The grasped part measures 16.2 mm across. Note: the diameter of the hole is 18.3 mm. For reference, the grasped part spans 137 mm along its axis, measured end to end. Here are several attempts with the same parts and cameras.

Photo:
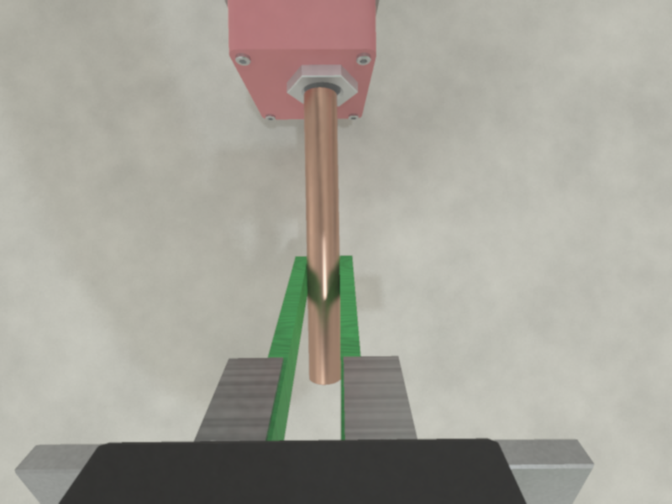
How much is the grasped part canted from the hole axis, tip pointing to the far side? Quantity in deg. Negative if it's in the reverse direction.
0

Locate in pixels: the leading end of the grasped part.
(320, 96)

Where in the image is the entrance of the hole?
(322, 93)

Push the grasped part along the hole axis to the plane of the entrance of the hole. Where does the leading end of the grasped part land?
(320, 87)

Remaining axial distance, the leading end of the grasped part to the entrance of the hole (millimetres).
4.0 mm

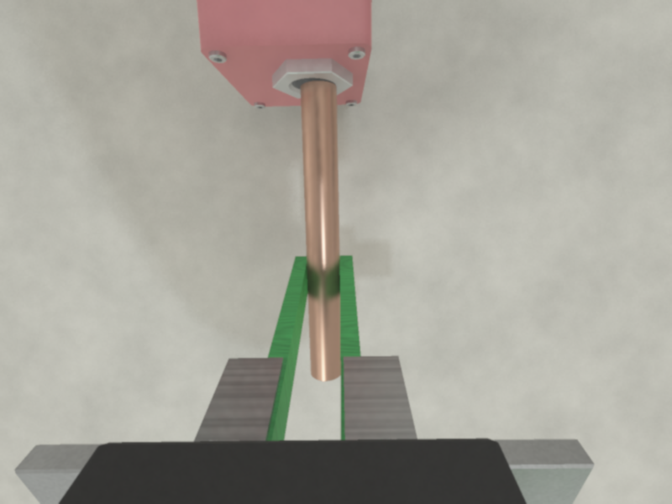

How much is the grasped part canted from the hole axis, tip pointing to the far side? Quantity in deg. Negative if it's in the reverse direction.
0

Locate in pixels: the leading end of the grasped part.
(318, 87)

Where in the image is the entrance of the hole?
(312, 87)

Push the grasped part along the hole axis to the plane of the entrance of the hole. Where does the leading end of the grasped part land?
(318, 87)

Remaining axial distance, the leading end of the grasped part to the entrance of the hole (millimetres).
0.2 mm

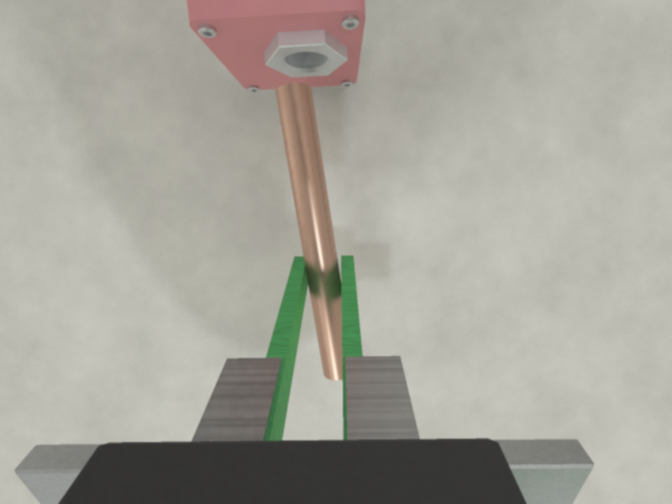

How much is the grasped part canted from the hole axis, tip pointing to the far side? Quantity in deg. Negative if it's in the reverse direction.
1

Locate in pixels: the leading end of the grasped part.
(293, 89)

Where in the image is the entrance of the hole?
(306, 63)

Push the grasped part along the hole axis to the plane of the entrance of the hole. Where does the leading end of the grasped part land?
(291, 66)

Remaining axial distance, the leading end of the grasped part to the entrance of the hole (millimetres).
9.6 mm

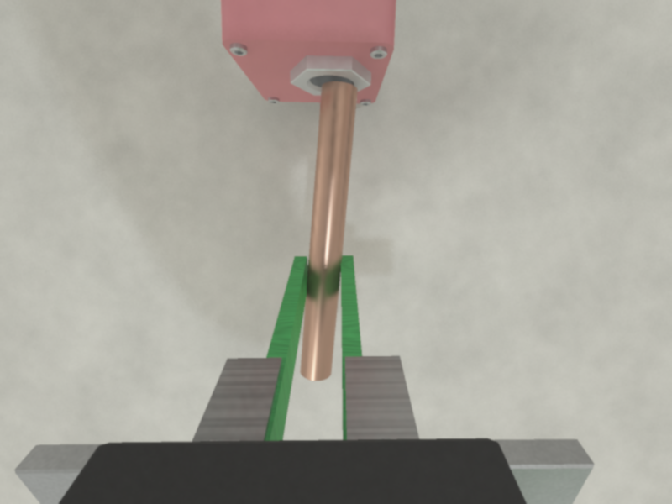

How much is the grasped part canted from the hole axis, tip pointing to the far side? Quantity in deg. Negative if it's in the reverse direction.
0

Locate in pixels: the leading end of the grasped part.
(339, 88)

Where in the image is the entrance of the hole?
(330, 84)

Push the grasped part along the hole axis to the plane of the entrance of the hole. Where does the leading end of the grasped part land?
(339, 85)

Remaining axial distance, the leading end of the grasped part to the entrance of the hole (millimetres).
1.2 mm

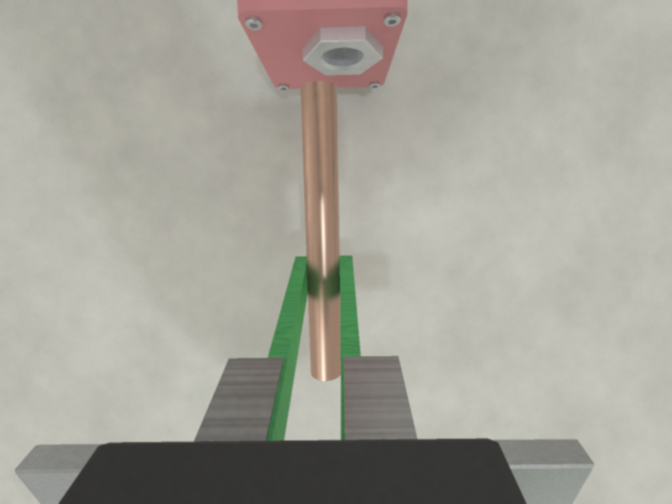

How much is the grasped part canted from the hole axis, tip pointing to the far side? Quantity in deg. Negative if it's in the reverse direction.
-3

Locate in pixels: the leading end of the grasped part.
(318, 87)

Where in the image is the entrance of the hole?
(342, 60)

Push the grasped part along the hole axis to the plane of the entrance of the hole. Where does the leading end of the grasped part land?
(317, 58)

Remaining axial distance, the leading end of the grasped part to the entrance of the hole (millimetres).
12.1 mm

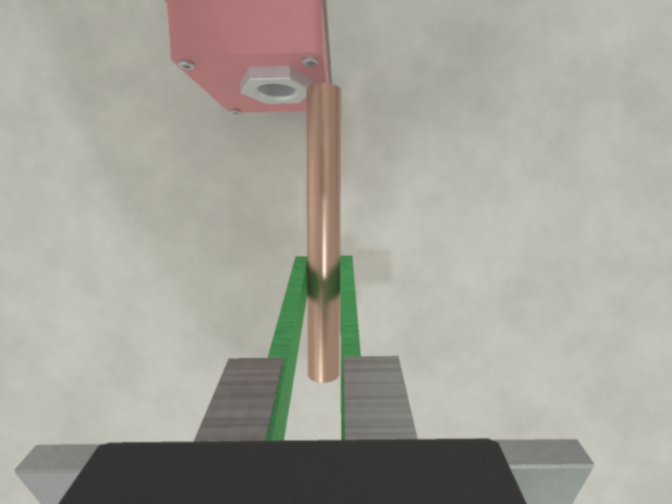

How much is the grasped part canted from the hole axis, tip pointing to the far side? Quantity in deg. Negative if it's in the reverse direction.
0

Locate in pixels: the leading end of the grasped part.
(323, 90)

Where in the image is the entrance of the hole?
(276, 92)

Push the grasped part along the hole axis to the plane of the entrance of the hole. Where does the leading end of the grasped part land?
(323, 83)

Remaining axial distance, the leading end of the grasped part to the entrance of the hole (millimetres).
2.9 mm

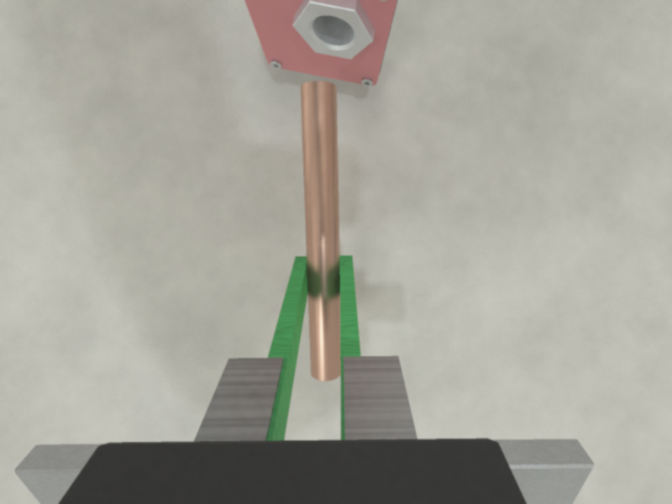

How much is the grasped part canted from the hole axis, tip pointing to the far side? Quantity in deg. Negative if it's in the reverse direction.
-8

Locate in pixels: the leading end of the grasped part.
(318, 87)

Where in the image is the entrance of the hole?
(332, 34)

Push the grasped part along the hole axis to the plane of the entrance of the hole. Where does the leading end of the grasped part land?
(327, 38)

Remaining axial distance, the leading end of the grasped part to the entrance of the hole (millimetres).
22.4 mm
